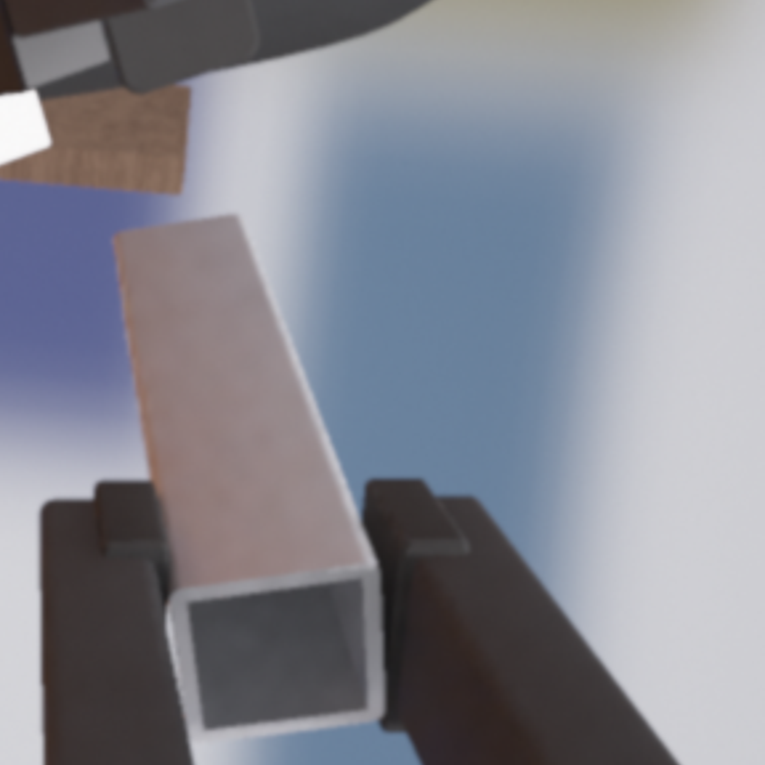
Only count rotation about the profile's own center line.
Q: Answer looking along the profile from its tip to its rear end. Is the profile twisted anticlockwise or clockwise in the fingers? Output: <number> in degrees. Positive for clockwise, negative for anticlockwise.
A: 9
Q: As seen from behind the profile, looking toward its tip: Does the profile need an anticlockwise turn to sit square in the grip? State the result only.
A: No
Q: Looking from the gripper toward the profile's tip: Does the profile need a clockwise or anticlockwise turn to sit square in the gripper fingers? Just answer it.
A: Clockwise
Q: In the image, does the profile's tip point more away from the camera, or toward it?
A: Away
